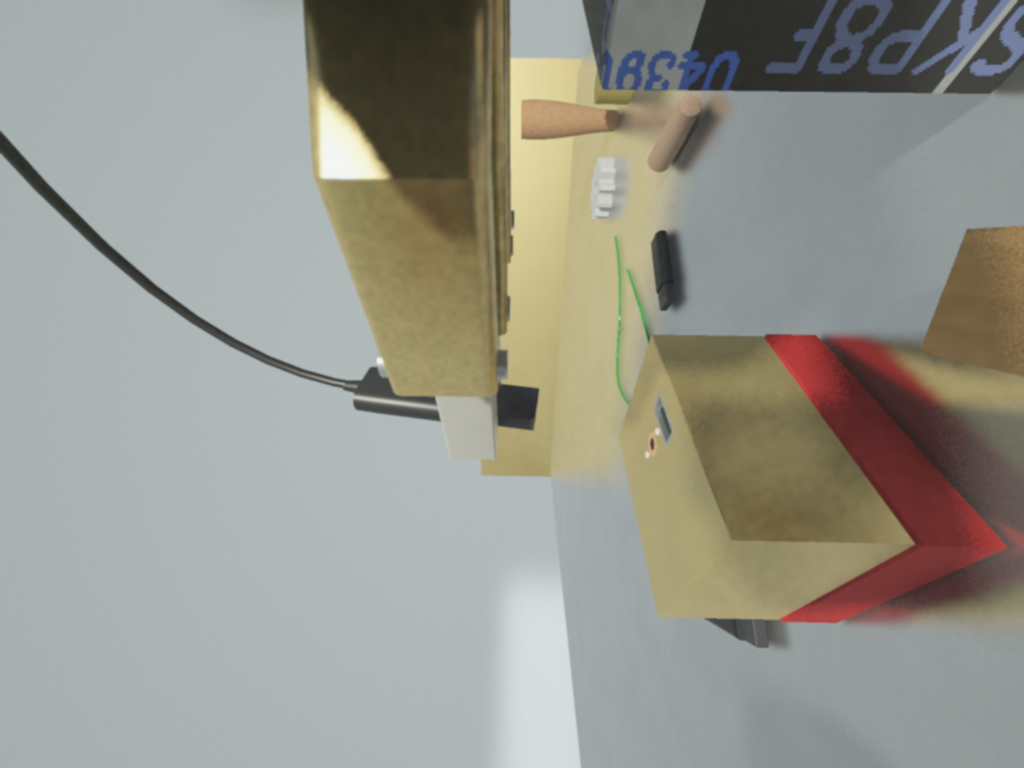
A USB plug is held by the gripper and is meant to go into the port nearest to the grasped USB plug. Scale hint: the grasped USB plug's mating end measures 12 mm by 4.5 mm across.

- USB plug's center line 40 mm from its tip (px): (393, 391)
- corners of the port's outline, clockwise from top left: (659, 396), (672, 431), (666, 443), (655, 408)
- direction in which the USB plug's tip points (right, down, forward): [0.99, 0.12, -0.09]
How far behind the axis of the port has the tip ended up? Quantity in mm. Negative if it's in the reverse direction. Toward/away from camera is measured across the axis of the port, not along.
-2
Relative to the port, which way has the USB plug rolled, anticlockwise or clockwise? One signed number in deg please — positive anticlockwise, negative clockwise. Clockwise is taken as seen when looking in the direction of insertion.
0
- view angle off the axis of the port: 69°
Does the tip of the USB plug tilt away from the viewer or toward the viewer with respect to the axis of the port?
toward
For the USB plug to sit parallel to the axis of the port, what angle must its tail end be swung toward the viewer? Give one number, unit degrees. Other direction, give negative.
5
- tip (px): (536, 408)
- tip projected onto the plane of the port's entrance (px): (666, 411)
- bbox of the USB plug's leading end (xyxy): [533, 387, 539, 431]
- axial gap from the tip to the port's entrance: 35 mm
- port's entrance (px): (663, 419)
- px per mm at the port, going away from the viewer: 1.4
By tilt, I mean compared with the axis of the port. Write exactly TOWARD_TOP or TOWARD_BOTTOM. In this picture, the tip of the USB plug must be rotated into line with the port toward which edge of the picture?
TOWARD_TOP
